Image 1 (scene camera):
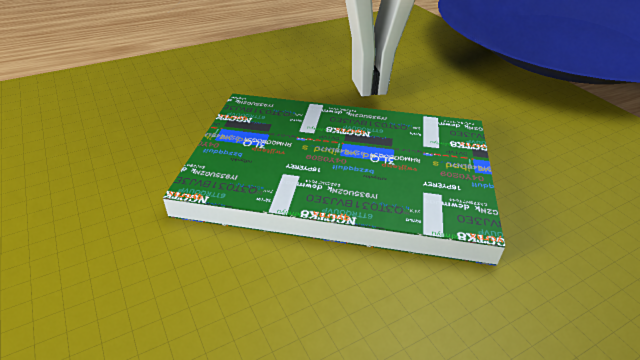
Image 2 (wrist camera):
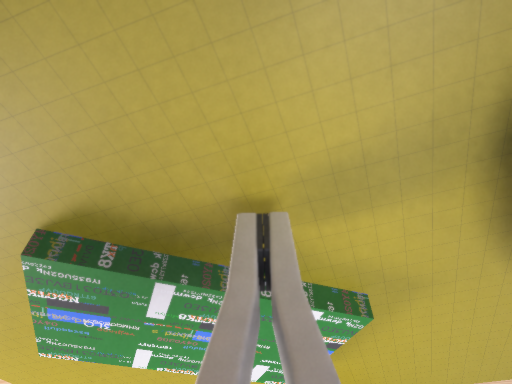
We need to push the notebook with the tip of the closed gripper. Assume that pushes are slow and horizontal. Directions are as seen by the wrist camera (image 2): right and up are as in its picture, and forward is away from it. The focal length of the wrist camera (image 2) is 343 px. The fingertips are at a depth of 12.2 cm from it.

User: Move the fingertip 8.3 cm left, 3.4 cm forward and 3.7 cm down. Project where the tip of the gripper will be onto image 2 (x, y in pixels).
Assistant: [78, 307]

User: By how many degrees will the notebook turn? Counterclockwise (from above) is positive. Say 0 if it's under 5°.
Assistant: 31

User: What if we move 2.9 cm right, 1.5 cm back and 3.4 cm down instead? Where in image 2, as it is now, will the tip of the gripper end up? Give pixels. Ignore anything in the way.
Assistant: [358, 352]

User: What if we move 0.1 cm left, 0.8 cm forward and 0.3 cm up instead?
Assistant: [261, 225]

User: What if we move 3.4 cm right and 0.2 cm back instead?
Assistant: [361, 236]

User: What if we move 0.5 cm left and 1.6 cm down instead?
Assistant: [248, 281]
